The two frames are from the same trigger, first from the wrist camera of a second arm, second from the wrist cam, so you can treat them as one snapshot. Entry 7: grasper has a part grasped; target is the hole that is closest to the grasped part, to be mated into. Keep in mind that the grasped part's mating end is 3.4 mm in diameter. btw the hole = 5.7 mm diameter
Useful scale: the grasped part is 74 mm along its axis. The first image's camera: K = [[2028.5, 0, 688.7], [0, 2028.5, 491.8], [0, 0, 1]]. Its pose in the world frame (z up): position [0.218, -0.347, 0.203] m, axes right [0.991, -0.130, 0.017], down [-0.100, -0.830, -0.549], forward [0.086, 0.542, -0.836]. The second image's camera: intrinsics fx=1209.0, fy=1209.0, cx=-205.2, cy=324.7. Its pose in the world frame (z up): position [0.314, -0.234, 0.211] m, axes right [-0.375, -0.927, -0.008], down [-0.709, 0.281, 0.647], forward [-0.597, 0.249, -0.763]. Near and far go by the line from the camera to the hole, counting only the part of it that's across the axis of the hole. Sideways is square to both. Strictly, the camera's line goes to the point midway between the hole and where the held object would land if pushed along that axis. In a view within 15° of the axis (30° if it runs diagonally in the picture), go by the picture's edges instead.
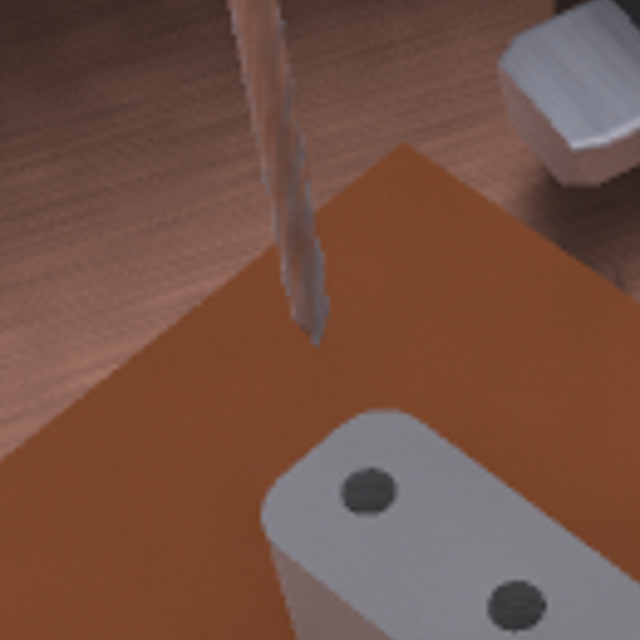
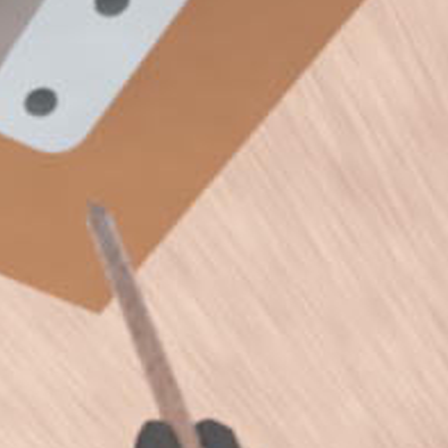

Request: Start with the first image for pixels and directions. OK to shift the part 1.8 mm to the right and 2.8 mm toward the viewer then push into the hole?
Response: No. That move goes the wrong way. Swing the part's rear end 2° away from the viewer, pivoting on its tip. Move the part 1.8 mm to the right and 2.8 mm away from the viewer. Then guide it straight in.
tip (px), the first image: (316,343)
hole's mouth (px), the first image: (368,491)
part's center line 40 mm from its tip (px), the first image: (256,17)
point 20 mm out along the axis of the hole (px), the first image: (343,373)
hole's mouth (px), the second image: (41,102)
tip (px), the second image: (91,200)
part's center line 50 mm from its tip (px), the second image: (180,428)
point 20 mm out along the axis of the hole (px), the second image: (59,167)
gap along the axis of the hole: 28.6 mm
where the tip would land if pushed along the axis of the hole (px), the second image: (61,103)
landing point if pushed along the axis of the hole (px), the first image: (355,518)
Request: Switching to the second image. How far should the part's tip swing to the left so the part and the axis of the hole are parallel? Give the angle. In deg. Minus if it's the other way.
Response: -2
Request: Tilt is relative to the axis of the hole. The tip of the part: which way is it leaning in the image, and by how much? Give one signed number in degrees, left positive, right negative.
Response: 2°
